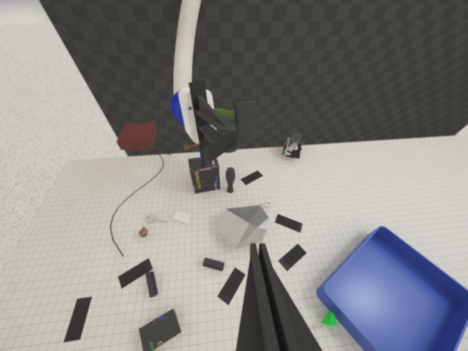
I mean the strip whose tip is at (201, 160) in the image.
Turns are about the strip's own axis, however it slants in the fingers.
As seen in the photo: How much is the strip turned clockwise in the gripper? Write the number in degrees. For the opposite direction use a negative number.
17.6
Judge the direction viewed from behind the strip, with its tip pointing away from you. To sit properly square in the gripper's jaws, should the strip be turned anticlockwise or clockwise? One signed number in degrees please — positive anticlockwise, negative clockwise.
-17.6
